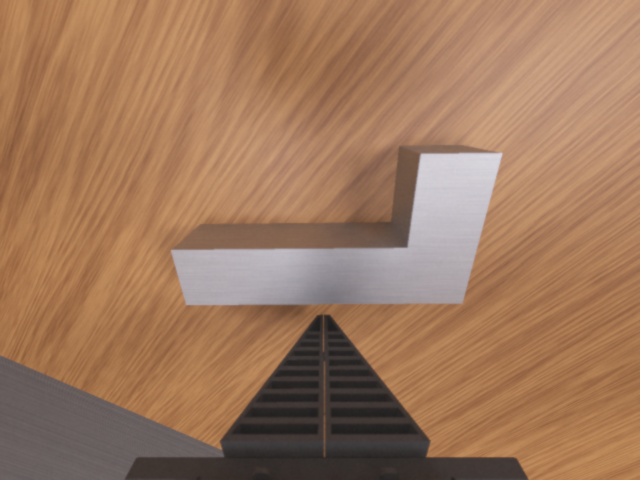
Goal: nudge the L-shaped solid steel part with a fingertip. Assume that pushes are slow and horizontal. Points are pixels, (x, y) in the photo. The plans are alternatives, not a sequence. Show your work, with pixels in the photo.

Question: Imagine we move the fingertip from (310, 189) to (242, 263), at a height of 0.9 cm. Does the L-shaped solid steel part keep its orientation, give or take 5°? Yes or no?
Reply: Center of mass: (346, 247)
Looking along the push, its line passes 2.9 cm right of the center of mass.
Pushing on the right turns it counterclockwise.
Answer: No

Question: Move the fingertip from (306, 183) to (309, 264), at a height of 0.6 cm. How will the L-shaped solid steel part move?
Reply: Center of mass: (346, 247)
Looking along the push, its line passes 1.8 cm right of the center of mass.
Pushing on the right turns it counterclockwise.
Answer: It slides, and turns counterclockwise by about 20° (seen from above).

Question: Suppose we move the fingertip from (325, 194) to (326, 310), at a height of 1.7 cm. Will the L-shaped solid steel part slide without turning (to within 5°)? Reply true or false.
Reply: Center of mass: (346, 247)
Looking along the push, its line passes 0.9 cm right of the center of mass.
Pushing on the right turns it counterclockwise.
Answer: false
